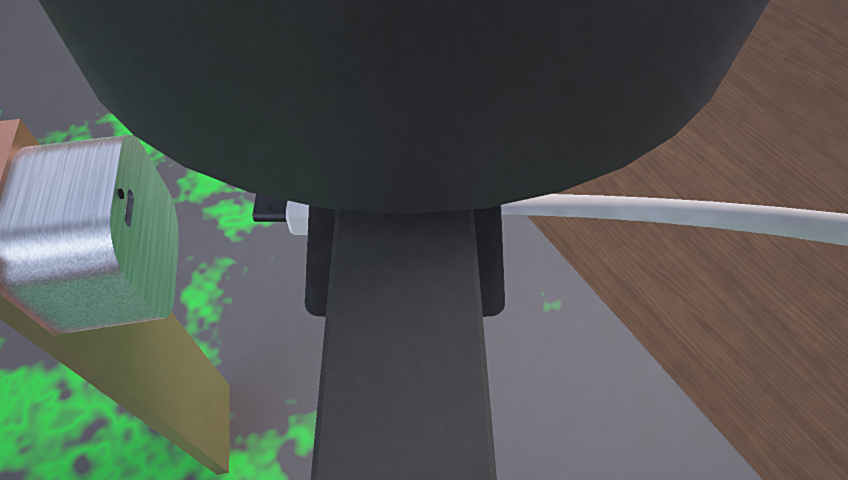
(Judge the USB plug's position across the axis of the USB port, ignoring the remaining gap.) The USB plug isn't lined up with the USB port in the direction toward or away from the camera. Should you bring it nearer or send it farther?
Farther
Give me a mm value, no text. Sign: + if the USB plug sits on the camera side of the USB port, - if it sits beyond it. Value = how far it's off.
3.3
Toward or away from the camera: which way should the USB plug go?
Away from the camera
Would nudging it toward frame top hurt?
No
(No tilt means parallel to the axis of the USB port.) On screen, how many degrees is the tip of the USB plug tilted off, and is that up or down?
7.5°, up
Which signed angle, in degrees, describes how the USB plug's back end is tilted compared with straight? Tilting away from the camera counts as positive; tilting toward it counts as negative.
-6.6°
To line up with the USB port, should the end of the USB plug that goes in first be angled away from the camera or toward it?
toward
